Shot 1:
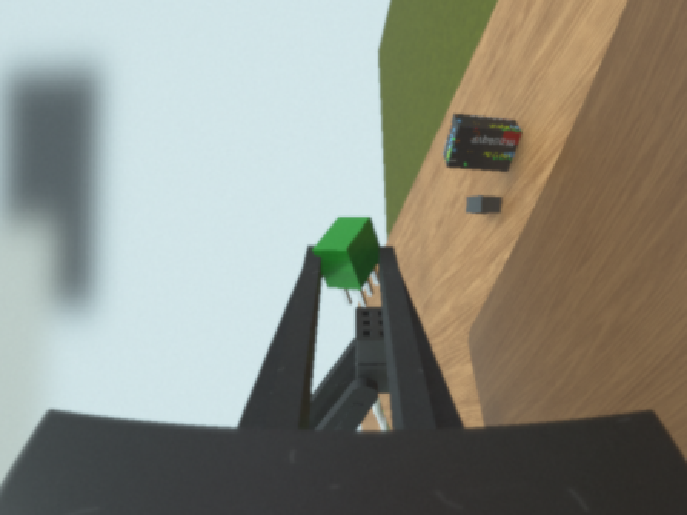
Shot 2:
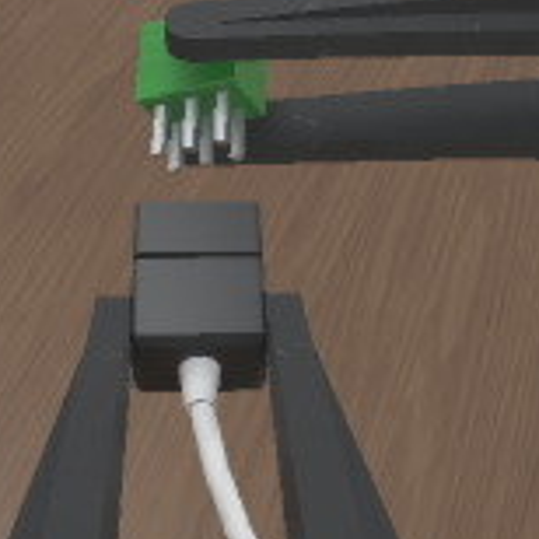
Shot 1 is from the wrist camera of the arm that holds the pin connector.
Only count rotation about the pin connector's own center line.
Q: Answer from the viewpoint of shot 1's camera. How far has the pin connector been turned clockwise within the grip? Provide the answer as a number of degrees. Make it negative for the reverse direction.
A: 26
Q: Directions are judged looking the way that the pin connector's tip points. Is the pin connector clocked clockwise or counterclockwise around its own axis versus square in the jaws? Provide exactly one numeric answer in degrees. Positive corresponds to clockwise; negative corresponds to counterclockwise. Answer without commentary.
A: 26
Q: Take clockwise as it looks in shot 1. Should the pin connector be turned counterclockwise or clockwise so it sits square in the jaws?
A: Counterclockwise
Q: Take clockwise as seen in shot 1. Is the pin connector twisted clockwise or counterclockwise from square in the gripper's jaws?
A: Clockwise
